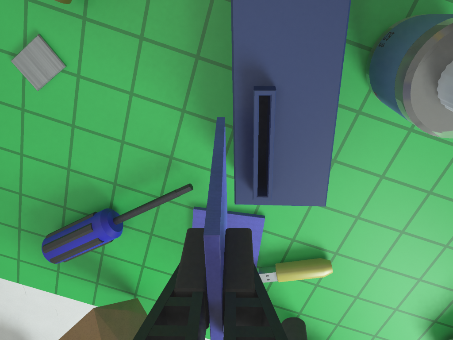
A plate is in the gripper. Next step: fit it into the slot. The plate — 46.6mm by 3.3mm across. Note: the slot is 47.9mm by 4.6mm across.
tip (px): [222, 167]
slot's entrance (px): [263, 149]
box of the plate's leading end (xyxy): [216, 116, 227, 211]
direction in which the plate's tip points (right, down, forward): [0.01, -0.46, 0.89]
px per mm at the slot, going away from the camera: 2.1
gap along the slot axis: 6 mm
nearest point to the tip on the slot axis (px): [263, 155]
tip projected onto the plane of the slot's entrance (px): [223, 162]
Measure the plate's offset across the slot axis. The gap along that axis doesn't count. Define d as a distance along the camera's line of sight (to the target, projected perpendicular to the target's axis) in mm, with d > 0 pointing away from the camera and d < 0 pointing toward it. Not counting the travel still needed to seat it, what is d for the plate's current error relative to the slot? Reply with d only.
8
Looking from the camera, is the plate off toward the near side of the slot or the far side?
Far side
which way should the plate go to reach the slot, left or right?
right
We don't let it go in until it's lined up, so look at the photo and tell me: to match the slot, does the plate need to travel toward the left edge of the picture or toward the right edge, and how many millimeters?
Toward the right edge, 17 mm
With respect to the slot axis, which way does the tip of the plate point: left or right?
left
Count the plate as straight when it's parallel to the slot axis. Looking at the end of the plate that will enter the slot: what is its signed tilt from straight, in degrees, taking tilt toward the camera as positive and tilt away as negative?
2°
